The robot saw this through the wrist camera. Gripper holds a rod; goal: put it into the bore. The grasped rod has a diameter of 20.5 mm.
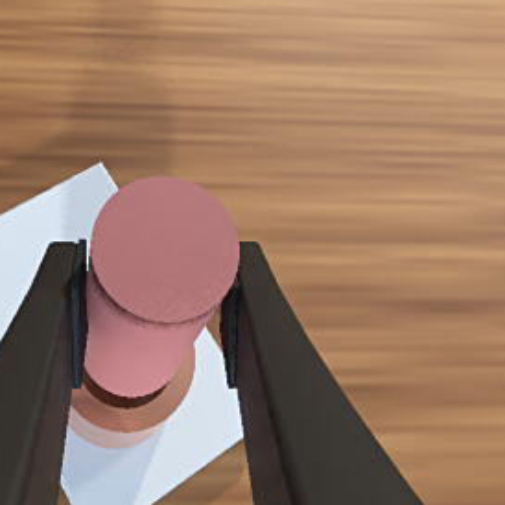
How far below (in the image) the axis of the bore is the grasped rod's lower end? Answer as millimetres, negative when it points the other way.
0.0
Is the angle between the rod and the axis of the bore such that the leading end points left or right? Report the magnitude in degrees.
0°
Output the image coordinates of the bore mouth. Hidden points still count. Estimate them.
[125, 354]
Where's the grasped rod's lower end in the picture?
[131, 340]
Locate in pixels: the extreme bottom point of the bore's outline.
[125, 408]
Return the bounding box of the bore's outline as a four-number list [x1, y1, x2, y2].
[76, 304, 174, 408]
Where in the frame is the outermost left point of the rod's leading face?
[79, 339]
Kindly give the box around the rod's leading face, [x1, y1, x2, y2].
[79, 288, 183, 396]
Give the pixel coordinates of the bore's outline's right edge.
[175, 355]
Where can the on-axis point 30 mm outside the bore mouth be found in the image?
[140, 318]
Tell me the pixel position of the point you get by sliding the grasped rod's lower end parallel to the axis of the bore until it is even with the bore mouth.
[126, 354]
